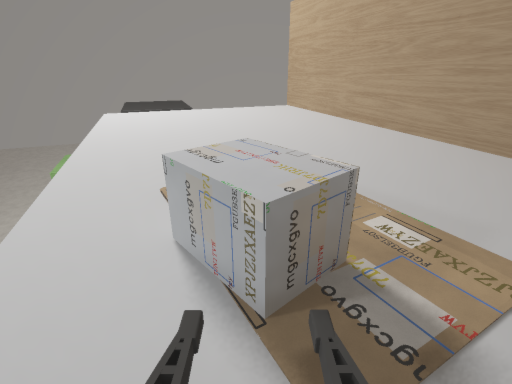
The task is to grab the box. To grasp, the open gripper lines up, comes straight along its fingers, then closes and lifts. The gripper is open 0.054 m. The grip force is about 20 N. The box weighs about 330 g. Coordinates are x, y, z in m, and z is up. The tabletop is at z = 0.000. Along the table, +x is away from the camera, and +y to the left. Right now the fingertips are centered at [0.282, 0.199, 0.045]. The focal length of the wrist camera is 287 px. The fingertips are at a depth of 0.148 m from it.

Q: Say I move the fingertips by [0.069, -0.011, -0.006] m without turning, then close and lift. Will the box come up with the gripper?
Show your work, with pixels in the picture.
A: Open fingertips: [234, 249] and [307, 249]
Their height above the table: 0.039 m
Way in: a finger hits the box at [234, 255].
Answer: No
